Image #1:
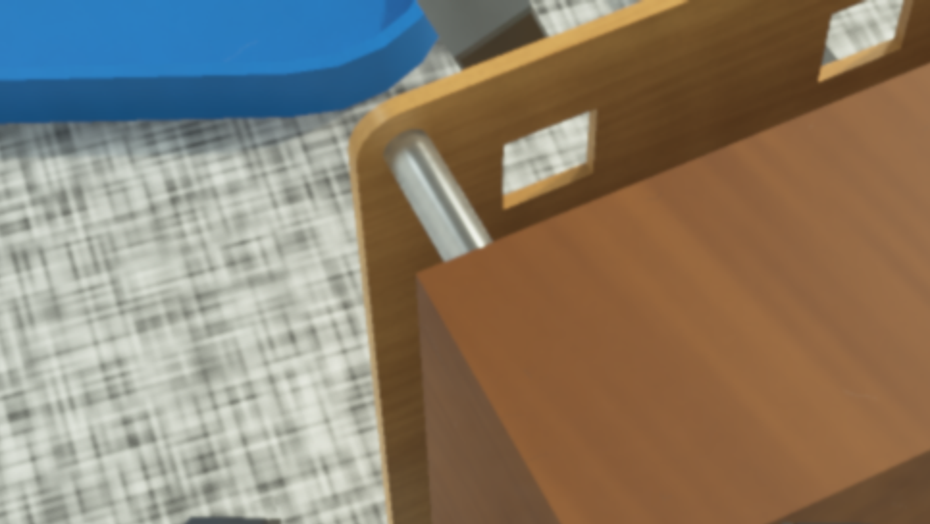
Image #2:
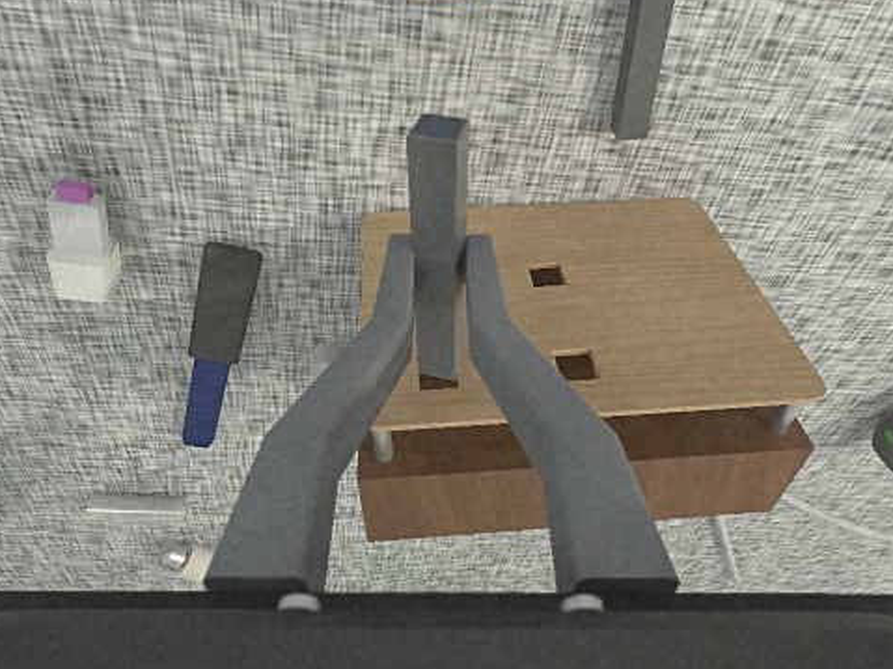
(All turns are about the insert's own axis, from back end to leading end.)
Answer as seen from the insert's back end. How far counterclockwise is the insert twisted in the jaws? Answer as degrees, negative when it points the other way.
-16
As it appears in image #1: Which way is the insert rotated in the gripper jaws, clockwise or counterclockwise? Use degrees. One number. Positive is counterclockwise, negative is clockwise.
16
